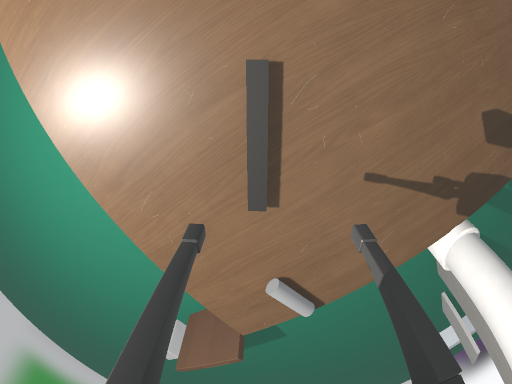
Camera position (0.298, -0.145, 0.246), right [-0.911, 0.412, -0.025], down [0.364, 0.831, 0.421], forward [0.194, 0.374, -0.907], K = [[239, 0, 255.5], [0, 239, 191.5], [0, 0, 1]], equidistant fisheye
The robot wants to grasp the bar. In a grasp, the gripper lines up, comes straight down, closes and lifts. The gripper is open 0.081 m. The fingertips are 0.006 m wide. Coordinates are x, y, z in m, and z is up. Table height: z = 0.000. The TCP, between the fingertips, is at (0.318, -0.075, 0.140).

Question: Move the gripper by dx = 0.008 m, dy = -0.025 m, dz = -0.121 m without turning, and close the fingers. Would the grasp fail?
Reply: Yes
